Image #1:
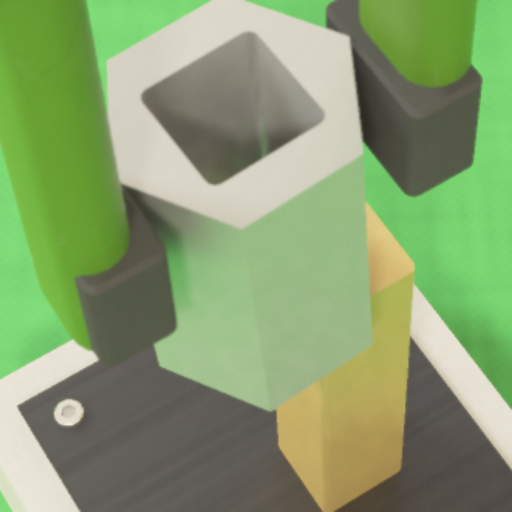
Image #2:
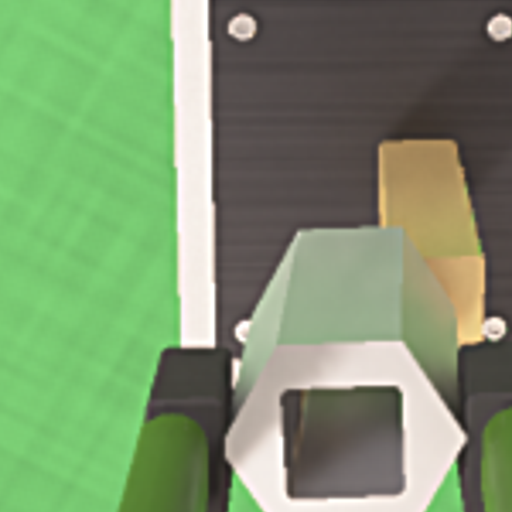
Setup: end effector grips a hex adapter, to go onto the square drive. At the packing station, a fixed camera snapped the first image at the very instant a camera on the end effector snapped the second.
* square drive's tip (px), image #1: (339, 254)
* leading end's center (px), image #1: (261, 302)
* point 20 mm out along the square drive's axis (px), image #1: (339, 156)
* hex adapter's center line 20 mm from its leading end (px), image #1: (247, 208)
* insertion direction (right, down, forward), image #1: [0.02, 0.56, 0.83]
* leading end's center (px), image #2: (354, 310)
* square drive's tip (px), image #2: (436, 302)
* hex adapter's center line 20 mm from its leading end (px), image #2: (349, 373)
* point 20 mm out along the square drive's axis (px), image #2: (445, 365)
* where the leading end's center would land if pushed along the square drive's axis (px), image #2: (354, 309)
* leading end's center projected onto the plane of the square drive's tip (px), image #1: (262, 305)
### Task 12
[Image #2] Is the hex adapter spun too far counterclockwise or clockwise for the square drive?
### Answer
Counterclockwise
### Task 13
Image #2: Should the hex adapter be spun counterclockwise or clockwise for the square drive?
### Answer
Clockwise
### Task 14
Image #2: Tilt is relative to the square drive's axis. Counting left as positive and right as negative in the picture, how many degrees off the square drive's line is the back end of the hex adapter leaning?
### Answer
2.0°
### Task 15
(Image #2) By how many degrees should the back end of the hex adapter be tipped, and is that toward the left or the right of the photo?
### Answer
2.0°, toward the right.
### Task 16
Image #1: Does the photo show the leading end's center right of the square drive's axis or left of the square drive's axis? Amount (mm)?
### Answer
8.9 mm left
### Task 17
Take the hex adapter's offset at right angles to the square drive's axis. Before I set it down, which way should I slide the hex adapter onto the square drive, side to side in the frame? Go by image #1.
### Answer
Right
